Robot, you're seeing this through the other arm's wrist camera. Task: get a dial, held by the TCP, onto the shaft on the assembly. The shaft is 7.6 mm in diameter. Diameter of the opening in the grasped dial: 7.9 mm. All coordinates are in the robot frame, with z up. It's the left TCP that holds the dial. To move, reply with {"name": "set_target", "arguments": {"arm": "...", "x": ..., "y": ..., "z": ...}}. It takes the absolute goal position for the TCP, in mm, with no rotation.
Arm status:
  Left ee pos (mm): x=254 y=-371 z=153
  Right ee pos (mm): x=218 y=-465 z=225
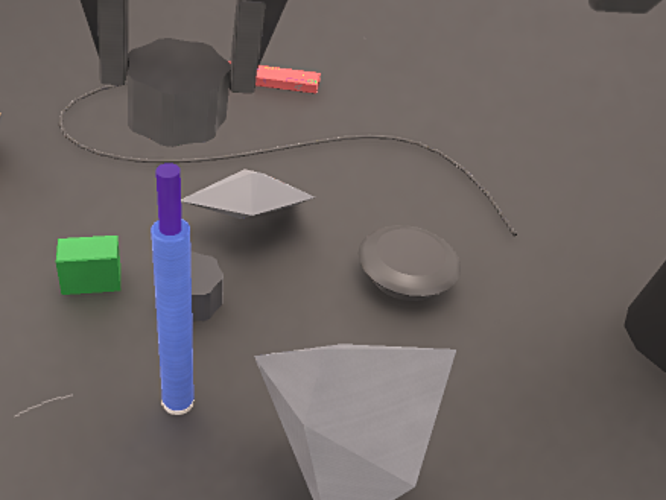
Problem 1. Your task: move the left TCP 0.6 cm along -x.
{"name": "set_target", "arguments": {"arm": "left", "x": 248, "y": -371, "z": 153}}

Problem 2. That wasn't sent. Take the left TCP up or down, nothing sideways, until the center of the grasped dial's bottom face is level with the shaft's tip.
{"name": "set_target", "arguments": {"arm": "left", "x": 254, "y": -371, "z": 133}}
